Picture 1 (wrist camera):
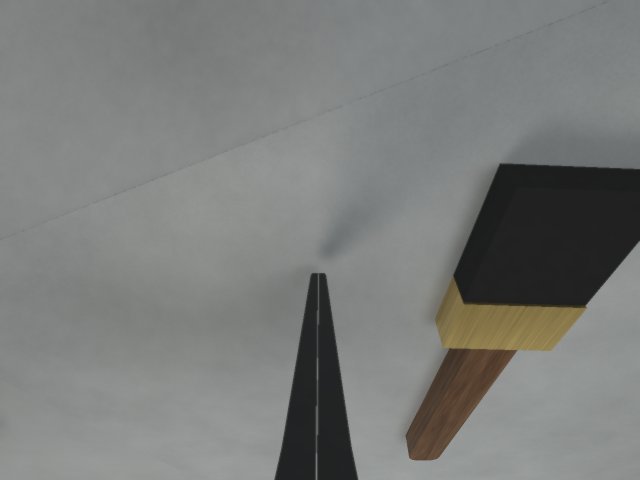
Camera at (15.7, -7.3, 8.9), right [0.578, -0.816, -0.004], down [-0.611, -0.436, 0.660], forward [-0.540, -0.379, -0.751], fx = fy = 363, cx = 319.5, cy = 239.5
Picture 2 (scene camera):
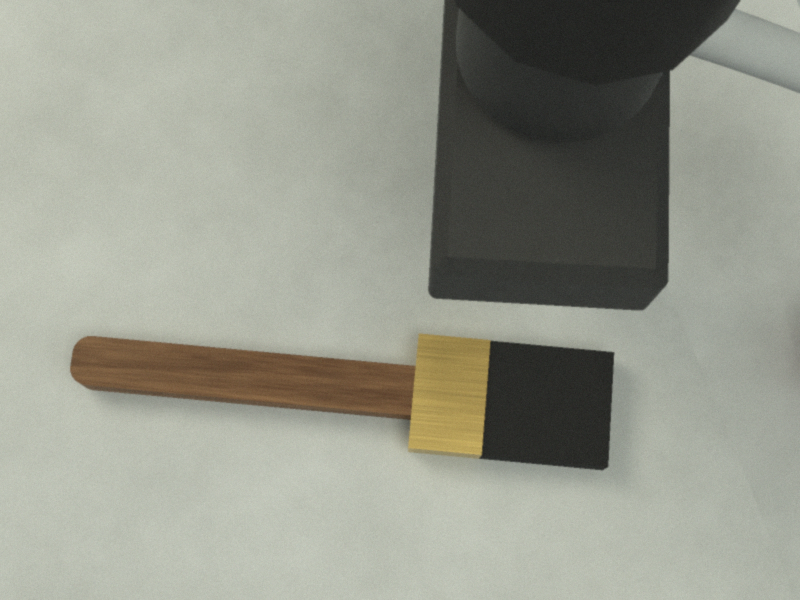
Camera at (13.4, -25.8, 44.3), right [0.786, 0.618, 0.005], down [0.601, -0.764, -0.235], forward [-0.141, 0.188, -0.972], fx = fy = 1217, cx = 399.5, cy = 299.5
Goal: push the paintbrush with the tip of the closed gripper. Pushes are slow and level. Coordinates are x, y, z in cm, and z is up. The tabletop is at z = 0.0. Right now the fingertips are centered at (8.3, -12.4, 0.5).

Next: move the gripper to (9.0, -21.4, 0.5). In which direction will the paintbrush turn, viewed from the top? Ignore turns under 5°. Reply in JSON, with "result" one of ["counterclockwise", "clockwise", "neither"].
{"result": "neither"}
